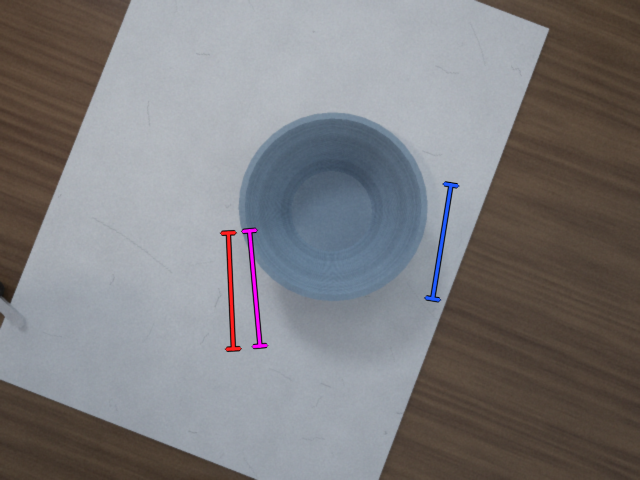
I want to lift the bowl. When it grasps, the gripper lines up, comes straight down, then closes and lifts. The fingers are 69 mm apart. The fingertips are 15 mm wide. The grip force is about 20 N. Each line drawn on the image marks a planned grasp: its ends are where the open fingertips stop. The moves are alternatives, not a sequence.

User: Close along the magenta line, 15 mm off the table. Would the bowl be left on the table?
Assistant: Yes

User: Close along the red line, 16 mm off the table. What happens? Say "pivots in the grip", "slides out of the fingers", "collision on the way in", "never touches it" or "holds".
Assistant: never touches it
